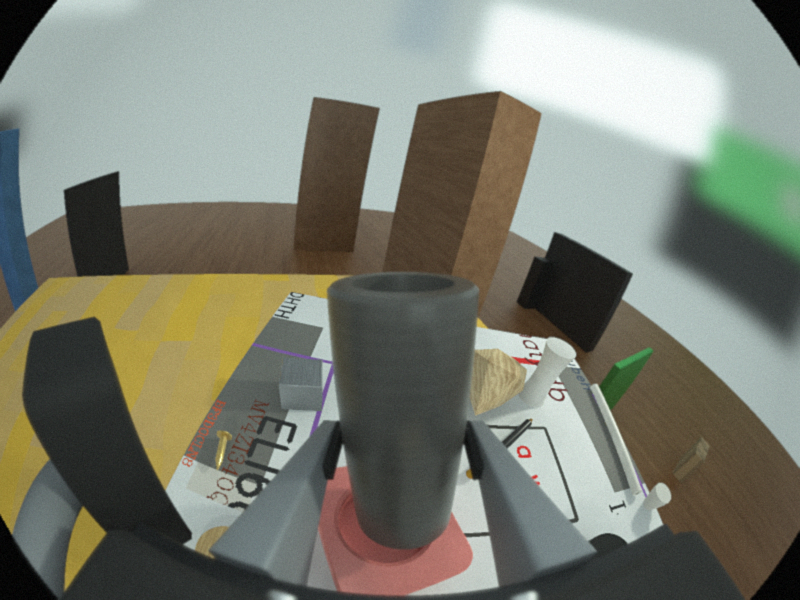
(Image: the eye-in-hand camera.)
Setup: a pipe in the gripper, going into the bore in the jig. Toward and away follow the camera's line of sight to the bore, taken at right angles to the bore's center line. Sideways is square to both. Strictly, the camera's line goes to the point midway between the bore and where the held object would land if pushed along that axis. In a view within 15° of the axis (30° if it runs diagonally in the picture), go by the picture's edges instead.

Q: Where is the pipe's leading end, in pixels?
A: x=403, y=511
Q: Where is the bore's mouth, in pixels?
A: x=386, y=519
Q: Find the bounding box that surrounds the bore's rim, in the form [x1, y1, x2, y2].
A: [338, 480, 432, 562]
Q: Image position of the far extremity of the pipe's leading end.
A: x=423, y=481
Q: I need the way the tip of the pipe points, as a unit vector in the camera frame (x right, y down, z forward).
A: [0.00, 0.97, 0.23]
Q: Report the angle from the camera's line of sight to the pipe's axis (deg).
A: 34 degrees
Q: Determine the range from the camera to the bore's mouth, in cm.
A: 13.5 cm
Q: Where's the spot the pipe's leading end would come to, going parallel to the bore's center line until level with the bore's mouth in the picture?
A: x=399, y=517
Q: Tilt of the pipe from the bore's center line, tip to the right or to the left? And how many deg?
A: right, 17 degrees
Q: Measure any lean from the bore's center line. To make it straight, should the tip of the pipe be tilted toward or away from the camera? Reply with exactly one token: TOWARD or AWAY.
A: AWAY
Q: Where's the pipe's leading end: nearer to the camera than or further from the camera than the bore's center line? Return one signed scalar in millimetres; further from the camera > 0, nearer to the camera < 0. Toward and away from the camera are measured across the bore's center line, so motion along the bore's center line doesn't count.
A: 4.0
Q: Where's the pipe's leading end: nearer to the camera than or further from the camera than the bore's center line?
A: further
